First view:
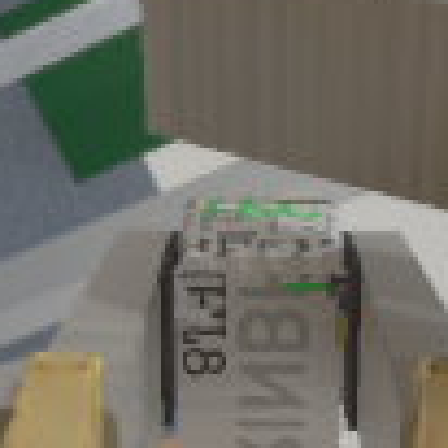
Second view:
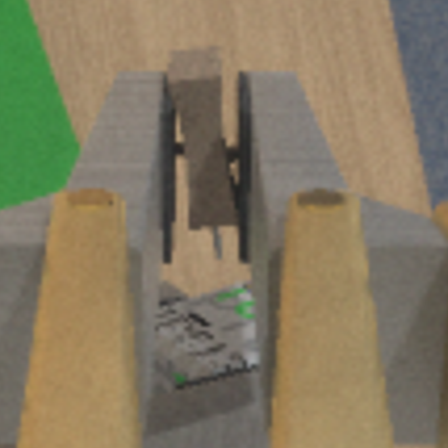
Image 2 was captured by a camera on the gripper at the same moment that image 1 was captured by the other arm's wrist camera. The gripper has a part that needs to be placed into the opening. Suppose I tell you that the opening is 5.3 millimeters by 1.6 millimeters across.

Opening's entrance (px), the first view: (237,234)
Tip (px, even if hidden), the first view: (249,149)
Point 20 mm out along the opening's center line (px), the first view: (237,90)
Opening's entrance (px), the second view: (198,319)
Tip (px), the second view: (218,251)
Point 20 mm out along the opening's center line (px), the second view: (199,197)
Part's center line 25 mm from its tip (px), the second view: (198,96)
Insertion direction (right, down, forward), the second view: [-0.01, 0.94, 0.33]
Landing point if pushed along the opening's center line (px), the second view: (217,319)
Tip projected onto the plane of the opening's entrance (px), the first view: (249,228)
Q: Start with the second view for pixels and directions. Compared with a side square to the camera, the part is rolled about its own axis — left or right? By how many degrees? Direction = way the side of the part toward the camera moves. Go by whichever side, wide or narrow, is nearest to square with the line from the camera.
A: Unclear from this view: somewhere between 37° left and 25° right. A closer look or another angle would help.
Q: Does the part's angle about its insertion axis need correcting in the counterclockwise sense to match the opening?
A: Yes.
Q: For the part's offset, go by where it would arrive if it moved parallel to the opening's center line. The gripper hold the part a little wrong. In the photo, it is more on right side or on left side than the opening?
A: Right side
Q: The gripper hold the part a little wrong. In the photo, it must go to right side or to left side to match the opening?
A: Left side
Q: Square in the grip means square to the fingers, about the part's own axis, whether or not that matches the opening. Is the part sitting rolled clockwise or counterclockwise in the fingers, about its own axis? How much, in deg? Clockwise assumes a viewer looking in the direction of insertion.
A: Can't tell exactly from this view: probably between 9° clockwise and 28° counterclockwise. A closer look or another angle would help.
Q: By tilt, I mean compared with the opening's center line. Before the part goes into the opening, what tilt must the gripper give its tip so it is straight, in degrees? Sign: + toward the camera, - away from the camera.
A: +5°
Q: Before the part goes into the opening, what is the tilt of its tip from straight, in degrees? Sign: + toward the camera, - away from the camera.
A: -5°
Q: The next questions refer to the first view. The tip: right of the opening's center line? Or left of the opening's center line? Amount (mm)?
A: Right, 1.7 mm
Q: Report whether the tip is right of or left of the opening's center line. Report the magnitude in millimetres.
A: Right, 1.7 mm
